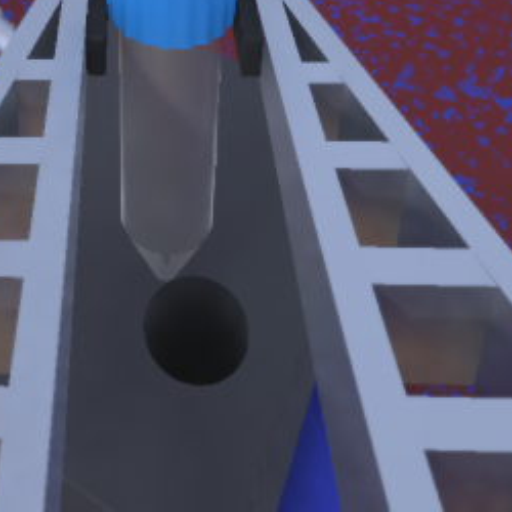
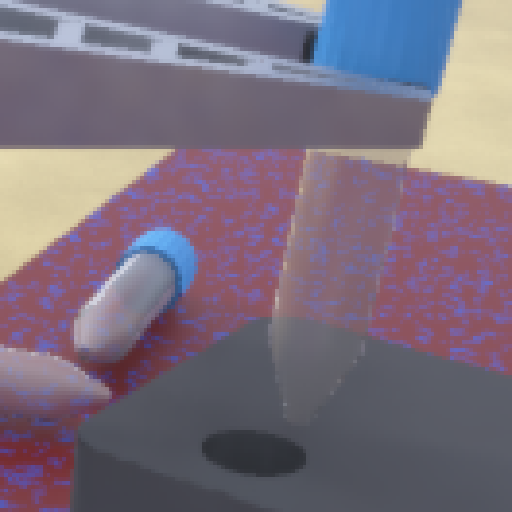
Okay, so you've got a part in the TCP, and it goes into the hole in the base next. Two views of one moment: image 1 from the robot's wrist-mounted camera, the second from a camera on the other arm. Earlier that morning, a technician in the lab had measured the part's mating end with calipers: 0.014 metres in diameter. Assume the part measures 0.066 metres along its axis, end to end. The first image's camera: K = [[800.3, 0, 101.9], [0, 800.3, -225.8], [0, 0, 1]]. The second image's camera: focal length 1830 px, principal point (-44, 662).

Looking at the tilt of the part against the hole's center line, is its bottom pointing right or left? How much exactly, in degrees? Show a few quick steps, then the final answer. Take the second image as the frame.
Bottom at (298, 420)
50 mm back along its center line: (373, 88)
If it were straight, that would be at (352, 83)
The difference has a component of 21.4 px right
At about 7.41 px/mm, that's 21.4 / 7.41 = 2.9 mm
Its upper end leans asin(2.9 / 50) = 3° that way, so its bottom points left
So: Left, 3°

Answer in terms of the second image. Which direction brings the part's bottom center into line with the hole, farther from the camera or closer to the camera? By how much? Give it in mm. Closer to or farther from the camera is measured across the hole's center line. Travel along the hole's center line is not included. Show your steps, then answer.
The second image: bottom at (298, 420), hole at (253, 452)
The first image: bottom at (165, 270), hole at (196, 327)
Let g be the gap along the axis, d the offset away from the second image's camera, and s the offset to the right in the second image
s ≈ 5.8 mm
In the second image it looks 5.7 mm out along the axis: 0.91 g + 0.41 d = 5.7
In the first image it looks -4.9 mm across the axis (right is positive): -1.0 d = -4.9
Solving: g = 4.1 mm, d = 4.9 mm
So: Closer, 4.9 mm

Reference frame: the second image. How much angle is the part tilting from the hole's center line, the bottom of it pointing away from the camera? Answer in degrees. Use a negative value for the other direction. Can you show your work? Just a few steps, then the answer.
Bottom at (298, 420)
50 mm back along its center line: (373, 88)
If it were straight, that would be at (352, 83)
The difference has a component of 2.0 px closer to the camera
At about 1.81 px/mm, that's 2.0 / 1.81 = 1.1 mm
Its upper end leans asin(1.1 / 50) = 1° that way, so its bottom points farther from the camera
So: 1
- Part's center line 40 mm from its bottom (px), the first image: (169, 70)
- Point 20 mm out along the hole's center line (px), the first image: (196, 241)
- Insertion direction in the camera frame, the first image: [0.04, 0.91, 0.42]
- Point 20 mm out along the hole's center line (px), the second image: (272, 326)
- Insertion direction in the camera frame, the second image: [-0.05, 0.85, 0.53]
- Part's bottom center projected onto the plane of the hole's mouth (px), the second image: (294, 444)
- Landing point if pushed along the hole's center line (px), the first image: (165, 287)
